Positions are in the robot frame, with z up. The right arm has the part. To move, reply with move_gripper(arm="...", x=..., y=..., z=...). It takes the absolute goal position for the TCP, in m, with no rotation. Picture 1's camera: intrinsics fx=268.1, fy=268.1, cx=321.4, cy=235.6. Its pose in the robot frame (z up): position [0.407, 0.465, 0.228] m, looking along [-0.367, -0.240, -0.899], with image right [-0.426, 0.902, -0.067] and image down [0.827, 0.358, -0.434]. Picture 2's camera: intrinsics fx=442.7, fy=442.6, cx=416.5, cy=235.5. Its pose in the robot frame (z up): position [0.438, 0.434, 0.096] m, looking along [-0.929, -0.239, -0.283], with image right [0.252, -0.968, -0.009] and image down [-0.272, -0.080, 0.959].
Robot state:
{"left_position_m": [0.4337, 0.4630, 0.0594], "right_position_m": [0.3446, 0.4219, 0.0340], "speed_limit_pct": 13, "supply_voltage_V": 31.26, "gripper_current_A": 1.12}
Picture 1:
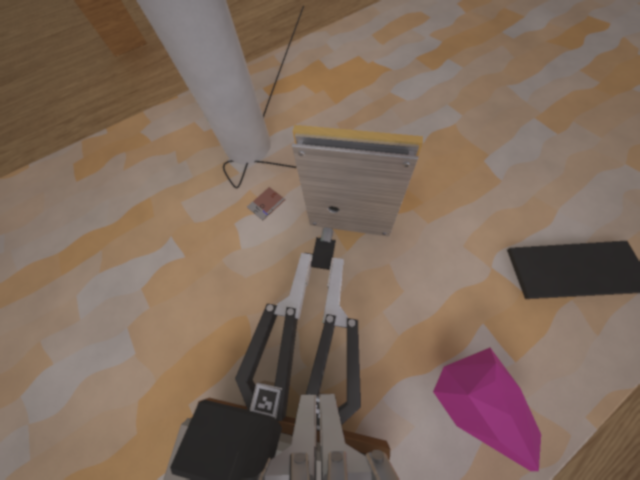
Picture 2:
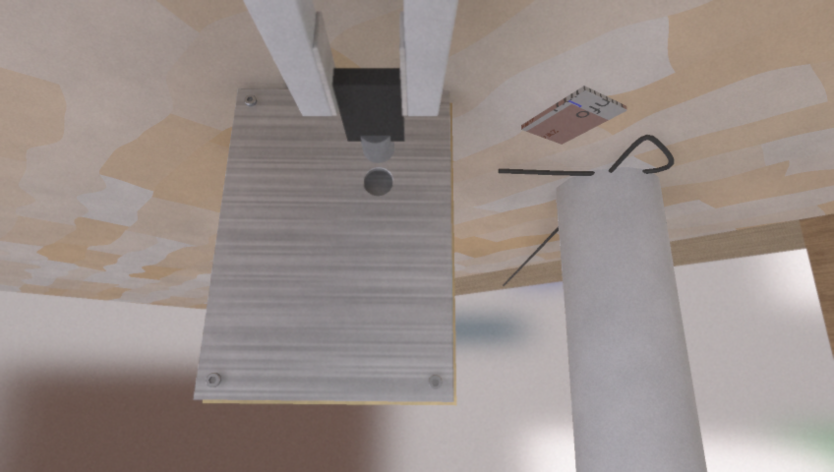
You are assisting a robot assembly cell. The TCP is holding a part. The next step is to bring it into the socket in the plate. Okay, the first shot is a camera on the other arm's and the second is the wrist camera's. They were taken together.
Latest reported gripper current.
1.12 A

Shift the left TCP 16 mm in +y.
move_gripper(arm="left", x=0.4337, y=0.4790, z=0.0594)

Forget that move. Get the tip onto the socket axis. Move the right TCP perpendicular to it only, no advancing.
move_gripper(arm="right", x=0.3442, y=0.4234, z=0.0362)
